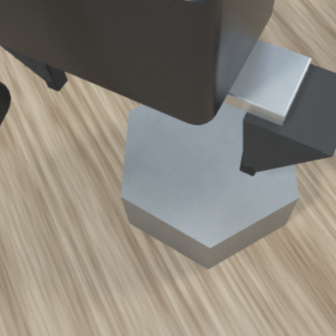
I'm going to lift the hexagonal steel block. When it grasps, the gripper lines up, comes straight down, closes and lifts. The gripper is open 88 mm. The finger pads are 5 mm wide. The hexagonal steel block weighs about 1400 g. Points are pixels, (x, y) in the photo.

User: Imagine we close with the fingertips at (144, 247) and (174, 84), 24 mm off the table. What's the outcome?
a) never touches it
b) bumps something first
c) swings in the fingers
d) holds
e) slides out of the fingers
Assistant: e
